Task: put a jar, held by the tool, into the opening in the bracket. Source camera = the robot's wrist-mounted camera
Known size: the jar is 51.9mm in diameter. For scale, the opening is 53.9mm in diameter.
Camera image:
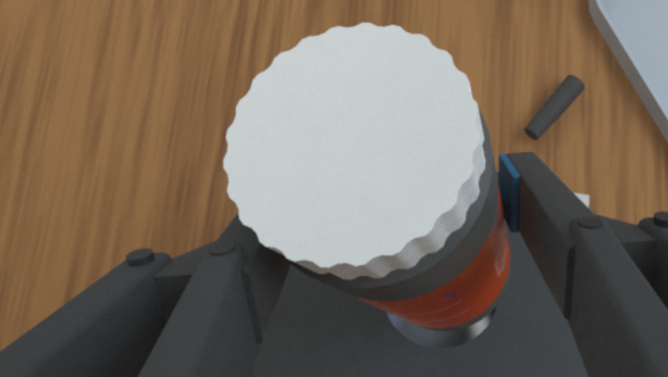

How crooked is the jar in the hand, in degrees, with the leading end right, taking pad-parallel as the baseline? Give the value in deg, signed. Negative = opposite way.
12

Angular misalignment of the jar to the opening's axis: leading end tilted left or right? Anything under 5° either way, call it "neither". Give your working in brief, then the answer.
Leading end at (445, 265)
50 mm back along its center line: (420, 232)
If it were straight, that would be at (451, 212)
The difference has a component of 28.1 px left
At about 3.22 px/mm, that's 28.1 / 3.22 = 8.7 mm
Its rear end leans asin(8.7 / 50) = 10° that way, so its leading end points right
Answer: right

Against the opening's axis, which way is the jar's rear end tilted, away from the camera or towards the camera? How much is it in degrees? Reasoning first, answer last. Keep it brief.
Leading end at (445, 265)
50 mm back along its center line: (420, 232)
If it were straight, that would be at (451, 212)
The difference has a component of 21.8 px towards the camera
At about 2.94 px/mm, that's 21.8 / 2.94 = 7.4 mm
Its rear end leans asin(7.4 / 50) = 9° that way, so its leading end points away from the camera
Answer: 9° towards
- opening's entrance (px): (440, 288)
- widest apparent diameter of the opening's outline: 117 px
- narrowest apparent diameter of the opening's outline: 113 px
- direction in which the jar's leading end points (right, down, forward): [0.18, 0.30, 0.94]
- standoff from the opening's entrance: 34.5 mm
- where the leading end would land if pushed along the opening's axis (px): (442, 290)
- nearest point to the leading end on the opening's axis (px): (442, 263)
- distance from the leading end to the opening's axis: 1.3 mm
